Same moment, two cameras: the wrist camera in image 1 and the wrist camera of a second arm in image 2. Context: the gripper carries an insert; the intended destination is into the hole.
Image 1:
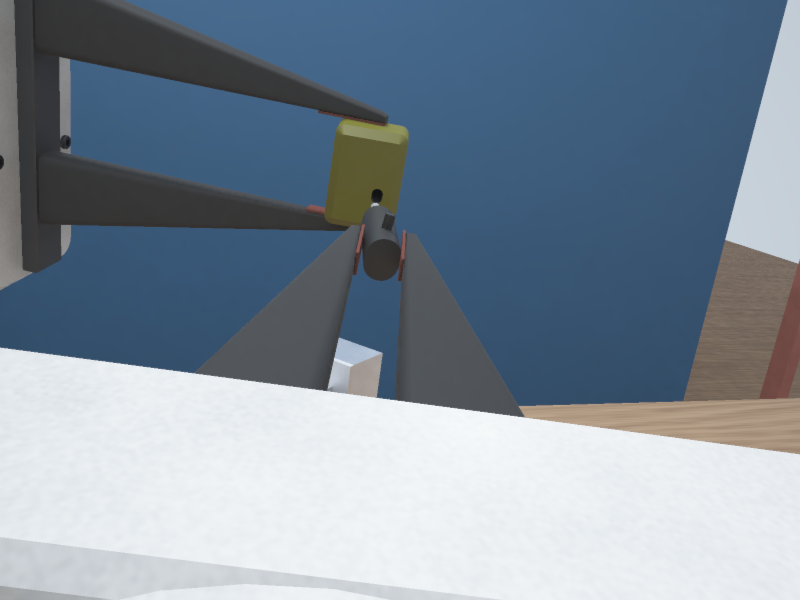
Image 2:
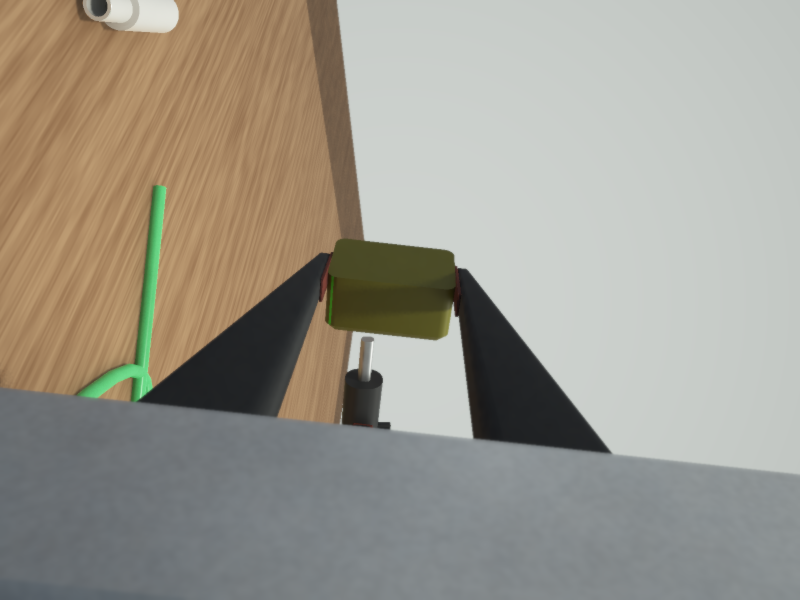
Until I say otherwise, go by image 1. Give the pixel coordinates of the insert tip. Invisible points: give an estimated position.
[374, 208]
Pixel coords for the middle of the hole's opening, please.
[376, 196]
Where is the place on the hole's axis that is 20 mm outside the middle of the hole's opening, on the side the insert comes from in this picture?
[373, 215]
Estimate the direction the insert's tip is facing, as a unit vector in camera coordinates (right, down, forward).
[-0.08, -0.41, 0.91]
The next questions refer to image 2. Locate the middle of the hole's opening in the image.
[374, 308]
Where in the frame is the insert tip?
[367, 339]
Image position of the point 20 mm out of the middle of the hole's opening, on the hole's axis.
[368, 370]
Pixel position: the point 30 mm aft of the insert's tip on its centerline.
[360, 419]
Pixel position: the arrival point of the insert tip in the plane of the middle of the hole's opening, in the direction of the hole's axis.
[370, 307]
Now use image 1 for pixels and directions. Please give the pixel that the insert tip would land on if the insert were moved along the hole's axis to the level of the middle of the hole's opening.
[376, 199]
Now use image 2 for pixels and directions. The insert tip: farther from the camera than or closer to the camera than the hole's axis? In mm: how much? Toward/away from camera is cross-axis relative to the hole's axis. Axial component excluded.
0.0 mm
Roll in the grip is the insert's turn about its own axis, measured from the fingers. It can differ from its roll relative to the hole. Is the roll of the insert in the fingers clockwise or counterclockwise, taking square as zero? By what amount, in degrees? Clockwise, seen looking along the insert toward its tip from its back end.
clockwise, 9°
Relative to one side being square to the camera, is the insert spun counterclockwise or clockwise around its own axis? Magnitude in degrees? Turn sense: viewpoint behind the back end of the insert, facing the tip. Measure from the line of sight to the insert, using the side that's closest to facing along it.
Hard to tell from this view: probably between 22° clockwise and 12° counterclockwise. I'd look again from closer, or from another side.
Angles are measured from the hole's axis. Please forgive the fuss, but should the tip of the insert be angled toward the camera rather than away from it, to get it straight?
No
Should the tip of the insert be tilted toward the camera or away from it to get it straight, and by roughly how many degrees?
Away from the camera, 6°
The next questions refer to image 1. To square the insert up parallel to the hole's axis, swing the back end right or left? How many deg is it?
left, 6°
